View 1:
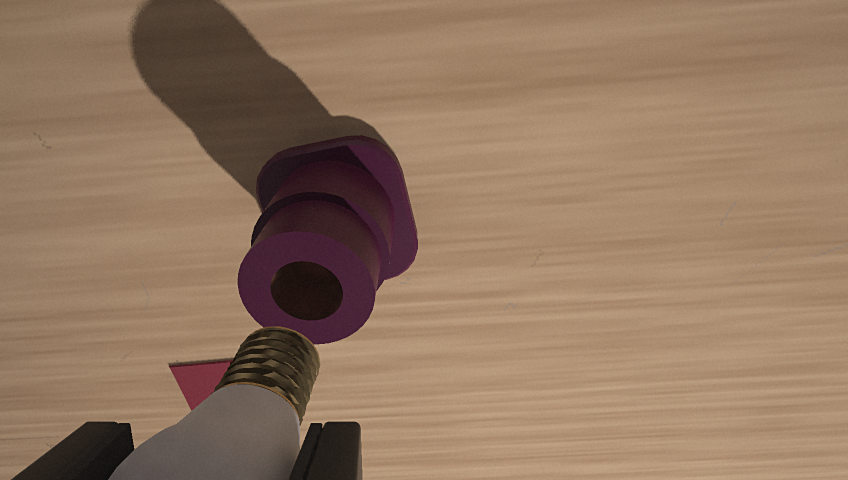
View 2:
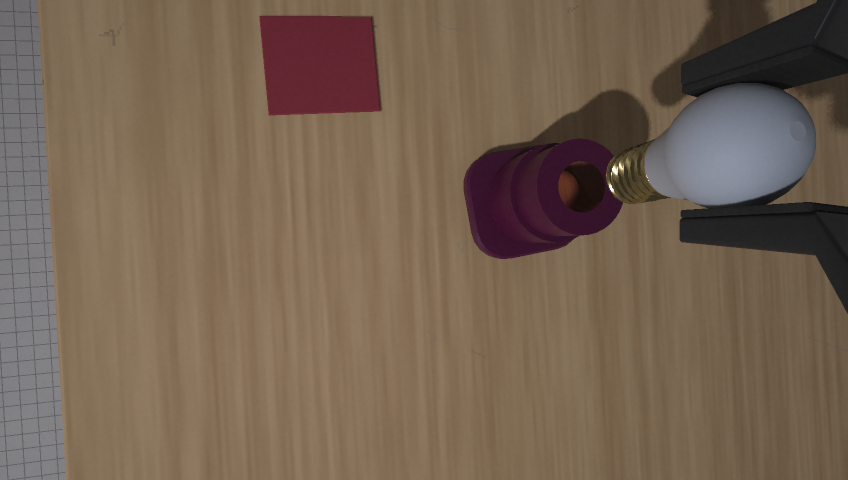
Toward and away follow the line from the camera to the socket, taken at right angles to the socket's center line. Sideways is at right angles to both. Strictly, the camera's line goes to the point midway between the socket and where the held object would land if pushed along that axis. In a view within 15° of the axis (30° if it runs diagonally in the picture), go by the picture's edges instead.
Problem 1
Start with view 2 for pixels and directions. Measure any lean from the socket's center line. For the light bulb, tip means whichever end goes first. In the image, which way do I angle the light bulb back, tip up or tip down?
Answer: Tip up
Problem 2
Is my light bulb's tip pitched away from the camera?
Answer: No.
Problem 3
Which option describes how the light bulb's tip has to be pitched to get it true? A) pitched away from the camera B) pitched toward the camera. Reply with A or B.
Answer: A
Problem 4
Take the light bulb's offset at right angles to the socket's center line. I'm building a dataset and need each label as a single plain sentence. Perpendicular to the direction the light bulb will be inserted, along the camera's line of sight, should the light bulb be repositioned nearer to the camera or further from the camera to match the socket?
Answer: It should be repositioned nearer to the camera.
